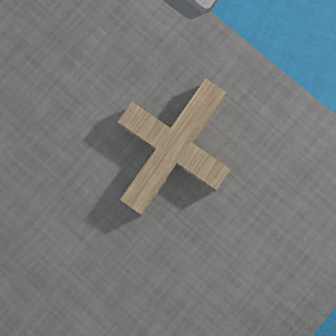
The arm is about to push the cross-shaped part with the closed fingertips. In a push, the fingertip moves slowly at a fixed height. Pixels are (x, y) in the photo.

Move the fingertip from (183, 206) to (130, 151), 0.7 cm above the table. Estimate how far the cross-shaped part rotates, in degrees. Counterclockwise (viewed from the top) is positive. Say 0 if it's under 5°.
-40
